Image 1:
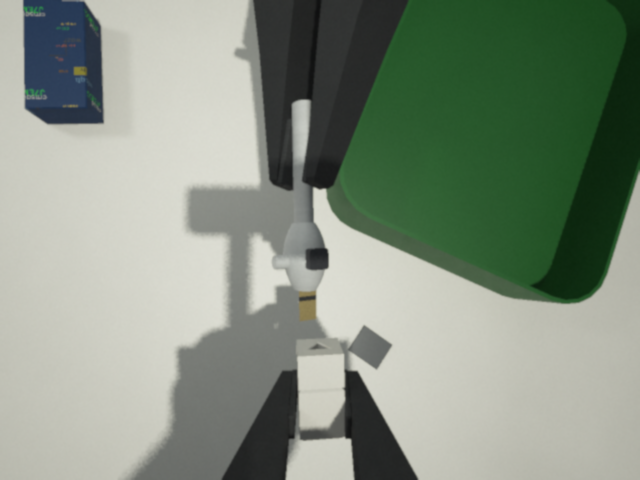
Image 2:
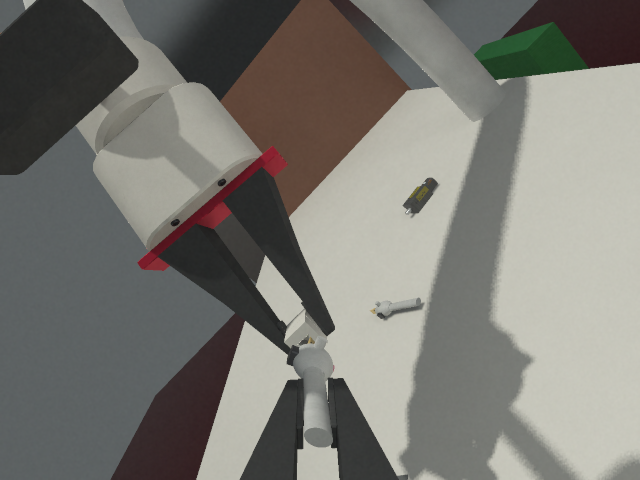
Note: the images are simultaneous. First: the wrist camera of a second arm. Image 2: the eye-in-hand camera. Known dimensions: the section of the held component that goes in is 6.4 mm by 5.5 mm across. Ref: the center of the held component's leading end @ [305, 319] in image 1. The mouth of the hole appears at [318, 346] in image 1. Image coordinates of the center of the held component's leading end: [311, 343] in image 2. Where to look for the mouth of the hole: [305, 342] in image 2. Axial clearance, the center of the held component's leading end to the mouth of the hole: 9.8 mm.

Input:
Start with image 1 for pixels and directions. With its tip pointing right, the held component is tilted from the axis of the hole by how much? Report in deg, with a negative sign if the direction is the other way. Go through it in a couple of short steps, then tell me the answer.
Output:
Tip at [305, 319]
50 mm back along its center line: [302, 169]
If it were straight, that would be at [301, 168]
The difference has a component of 1.4 px right
At about 3.05 px/mm, that's 1.4 / 3.05 = 0.5 mm
Its tail end leans asin(0.5 / 50) = 1° that way, so its tip points left
Final answer: -1
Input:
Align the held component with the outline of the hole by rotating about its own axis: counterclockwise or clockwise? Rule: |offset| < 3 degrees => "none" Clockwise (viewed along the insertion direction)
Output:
Clockwise
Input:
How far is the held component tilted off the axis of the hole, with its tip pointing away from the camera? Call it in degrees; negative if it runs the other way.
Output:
-2
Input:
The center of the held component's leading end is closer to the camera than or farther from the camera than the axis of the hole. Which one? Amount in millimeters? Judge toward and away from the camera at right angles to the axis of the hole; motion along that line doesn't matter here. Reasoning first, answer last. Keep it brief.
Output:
Image 1: tip at [305, 319], hole at [318, 346]
Image 2: tip at [311, 343], hole at [305, 342]
Let g be the gap along the axis, d the offset away from image 1's camera, and s the offset to the right in image 1
s ≈ -4.1 mm
In image 1 it looks 9.0 mm out along the axis: 0.94 g + 0.34 d + 0.01 s = 9.0
In image 2 it looks 2.6 mm across the axis (right is positive): 0.68 d - 0.74 s = 2.6
Solving: g = 9.8 mm, d = -0.6 mm
Final answer: 0.6 mm closer
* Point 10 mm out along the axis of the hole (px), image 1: [318, 317]
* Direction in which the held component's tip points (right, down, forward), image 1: [0.02, 1.00, 0.04]
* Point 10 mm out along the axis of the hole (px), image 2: [305, 350]
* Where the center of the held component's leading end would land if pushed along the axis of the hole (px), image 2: [311, 336]
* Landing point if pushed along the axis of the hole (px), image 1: [306, 347]
